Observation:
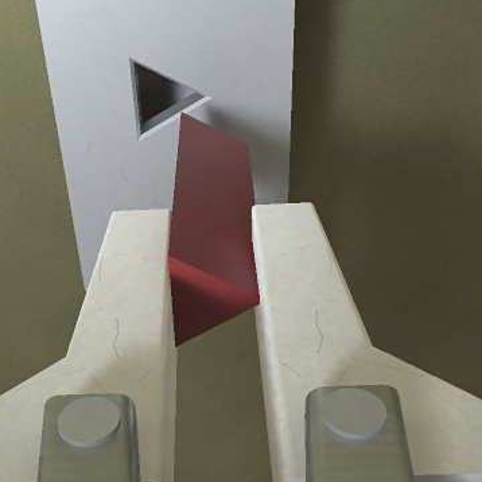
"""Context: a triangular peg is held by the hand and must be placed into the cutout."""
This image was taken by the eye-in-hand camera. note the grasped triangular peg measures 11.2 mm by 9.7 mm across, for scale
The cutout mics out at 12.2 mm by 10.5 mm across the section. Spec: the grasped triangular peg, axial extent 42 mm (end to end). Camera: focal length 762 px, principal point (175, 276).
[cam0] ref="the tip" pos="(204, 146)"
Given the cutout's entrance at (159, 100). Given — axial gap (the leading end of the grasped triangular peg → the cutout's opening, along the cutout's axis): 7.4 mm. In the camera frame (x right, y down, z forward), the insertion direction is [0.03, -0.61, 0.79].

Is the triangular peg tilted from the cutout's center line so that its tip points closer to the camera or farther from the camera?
Farther

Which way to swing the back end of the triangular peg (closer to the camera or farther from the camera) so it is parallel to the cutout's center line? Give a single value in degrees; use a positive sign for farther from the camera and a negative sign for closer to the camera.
6

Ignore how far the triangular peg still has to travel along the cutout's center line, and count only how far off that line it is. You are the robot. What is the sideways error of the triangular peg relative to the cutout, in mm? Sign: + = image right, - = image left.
+7 mm

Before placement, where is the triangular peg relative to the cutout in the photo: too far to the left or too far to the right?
It's too far to the right.

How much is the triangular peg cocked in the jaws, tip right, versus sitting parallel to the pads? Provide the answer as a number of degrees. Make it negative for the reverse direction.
1

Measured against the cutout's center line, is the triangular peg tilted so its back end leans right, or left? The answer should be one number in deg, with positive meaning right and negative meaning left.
-1

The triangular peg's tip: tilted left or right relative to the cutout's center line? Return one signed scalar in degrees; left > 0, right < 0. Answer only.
-1

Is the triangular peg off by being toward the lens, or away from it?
Away from the lens, 4 mm.
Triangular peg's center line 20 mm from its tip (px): (204, 205)
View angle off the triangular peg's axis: 22°
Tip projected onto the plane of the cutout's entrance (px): (204, 124)
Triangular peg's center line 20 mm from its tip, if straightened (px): (204, 220)
